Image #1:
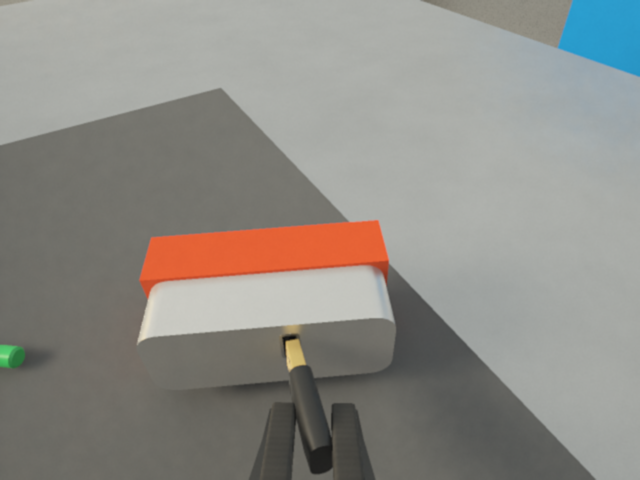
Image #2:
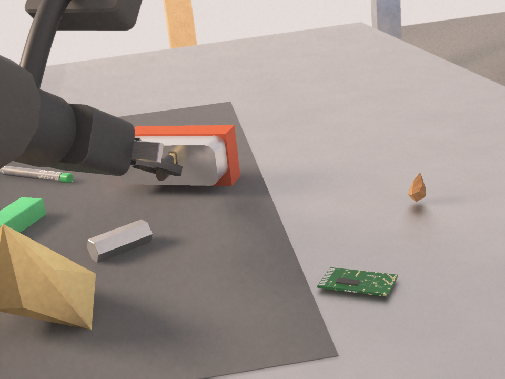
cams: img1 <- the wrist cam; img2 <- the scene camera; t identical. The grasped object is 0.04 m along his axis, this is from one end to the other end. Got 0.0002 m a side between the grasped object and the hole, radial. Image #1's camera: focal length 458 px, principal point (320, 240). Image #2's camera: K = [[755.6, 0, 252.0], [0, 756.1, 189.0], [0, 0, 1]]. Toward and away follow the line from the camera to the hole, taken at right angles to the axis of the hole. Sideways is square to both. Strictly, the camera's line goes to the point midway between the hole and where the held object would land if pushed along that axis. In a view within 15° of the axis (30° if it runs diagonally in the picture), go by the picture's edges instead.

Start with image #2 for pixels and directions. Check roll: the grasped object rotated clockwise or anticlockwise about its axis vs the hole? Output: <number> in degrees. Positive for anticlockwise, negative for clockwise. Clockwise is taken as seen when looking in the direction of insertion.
-3
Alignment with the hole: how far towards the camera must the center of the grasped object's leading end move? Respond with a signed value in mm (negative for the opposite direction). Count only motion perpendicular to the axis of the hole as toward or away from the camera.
-0.6
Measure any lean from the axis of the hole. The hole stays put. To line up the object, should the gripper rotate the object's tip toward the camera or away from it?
Rotate the tip 13° toward the camera.
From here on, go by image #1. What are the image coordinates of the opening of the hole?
(290, 346)
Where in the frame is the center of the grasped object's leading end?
(292, 351)
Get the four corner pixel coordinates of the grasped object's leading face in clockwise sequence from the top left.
(285, 341), (298, 338), (299, 362), (287, 364)
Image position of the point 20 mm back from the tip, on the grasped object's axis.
(305, 400)
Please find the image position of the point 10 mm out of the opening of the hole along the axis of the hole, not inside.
(291, 371)
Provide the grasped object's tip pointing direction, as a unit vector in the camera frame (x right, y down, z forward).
[-0.25, -0.56, 0.79]
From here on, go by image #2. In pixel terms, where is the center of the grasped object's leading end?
(172, 160)
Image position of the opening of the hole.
(173, 159)
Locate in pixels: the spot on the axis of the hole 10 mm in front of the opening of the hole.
(168, 163)
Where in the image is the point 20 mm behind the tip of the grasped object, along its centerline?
(166, 166)
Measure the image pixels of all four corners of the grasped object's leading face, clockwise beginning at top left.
(169, 153), (175, 153), (176, 167), (170, 167)
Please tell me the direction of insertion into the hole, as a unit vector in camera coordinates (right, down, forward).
[0.30, -0.38, 0.88]
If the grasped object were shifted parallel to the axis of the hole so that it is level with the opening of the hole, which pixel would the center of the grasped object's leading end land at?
(174, 159)
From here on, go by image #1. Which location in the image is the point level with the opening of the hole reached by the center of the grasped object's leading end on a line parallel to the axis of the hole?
(292, 345)
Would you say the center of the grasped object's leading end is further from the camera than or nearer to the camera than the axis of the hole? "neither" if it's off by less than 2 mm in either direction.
neither
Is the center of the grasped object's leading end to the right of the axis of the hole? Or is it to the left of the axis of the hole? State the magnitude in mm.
Right, 0.7 mm
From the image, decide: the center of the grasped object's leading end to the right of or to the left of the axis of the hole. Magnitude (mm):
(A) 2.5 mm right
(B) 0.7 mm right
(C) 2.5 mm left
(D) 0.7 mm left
B
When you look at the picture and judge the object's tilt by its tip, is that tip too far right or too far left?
The tip is too far left.
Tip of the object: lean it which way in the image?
Right
